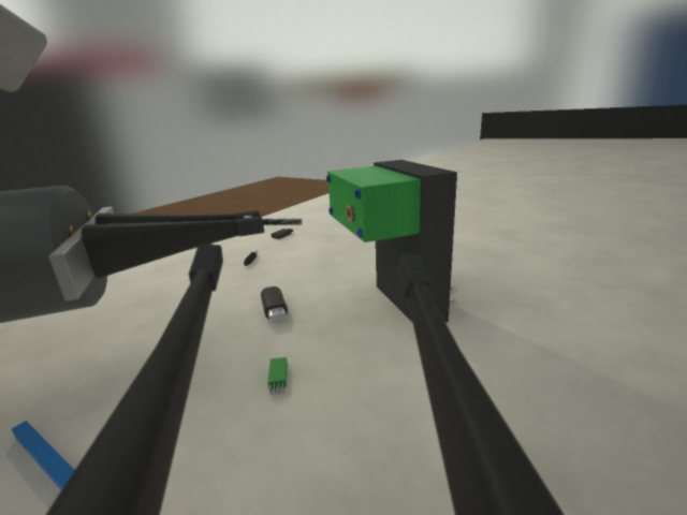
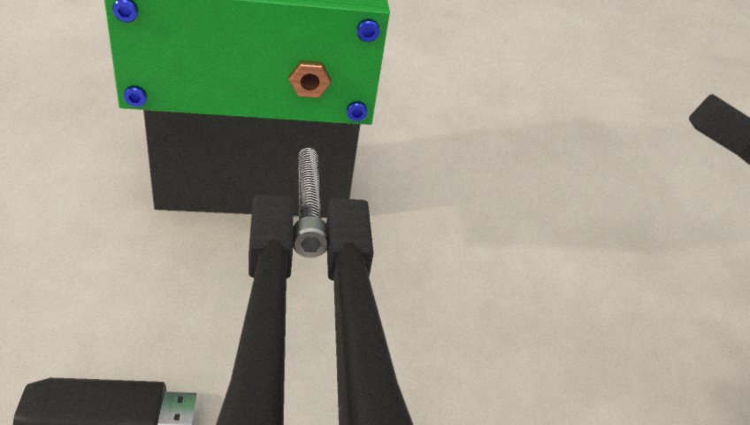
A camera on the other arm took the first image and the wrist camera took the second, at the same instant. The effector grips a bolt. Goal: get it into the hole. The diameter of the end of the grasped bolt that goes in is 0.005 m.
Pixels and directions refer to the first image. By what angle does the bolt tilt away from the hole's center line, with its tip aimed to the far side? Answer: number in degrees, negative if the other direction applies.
2
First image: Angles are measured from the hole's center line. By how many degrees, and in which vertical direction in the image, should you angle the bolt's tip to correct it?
8° up
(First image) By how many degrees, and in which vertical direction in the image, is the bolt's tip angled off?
8° down
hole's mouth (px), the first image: (348, 213)
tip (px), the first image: (301, 221)
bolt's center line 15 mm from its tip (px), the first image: (279, 222)
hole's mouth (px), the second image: (310, 82)
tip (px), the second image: (308, 155)
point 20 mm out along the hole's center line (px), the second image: (310, 121)
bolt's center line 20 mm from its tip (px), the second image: (309, 197)
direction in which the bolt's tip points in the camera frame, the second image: [-0.08, -0.56, 0.83]
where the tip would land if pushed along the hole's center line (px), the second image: (307, 84)
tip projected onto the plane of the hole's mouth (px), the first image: (348, 214)
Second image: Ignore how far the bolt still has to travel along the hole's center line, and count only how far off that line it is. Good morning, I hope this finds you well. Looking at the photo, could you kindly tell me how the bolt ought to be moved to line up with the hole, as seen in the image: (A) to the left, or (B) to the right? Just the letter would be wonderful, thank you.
B
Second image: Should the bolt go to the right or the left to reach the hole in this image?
The right
